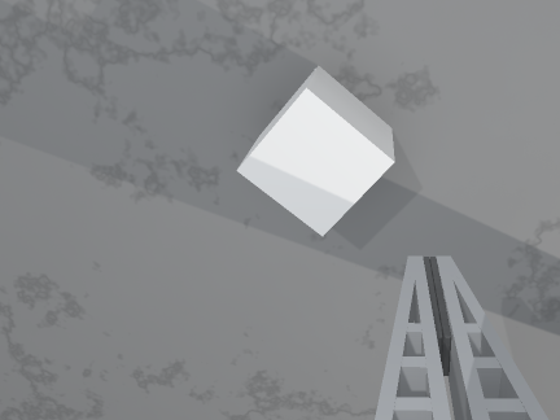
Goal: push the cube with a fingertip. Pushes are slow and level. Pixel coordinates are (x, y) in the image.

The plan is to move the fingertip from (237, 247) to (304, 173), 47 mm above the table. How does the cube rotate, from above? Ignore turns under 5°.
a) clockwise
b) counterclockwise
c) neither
c
